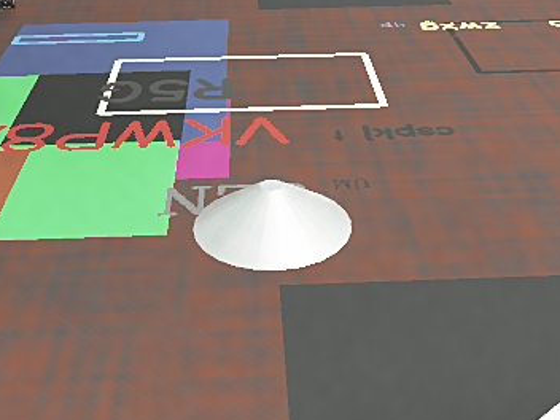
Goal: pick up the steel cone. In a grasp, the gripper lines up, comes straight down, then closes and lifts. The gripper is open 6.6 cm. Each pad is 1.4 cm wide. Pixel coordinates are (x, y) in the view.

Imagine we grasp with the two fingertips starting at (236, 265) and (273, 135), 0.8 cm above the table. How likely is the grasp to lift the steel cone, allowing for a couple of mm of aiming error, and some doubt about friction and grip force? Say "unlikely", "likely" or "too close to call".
unlikely
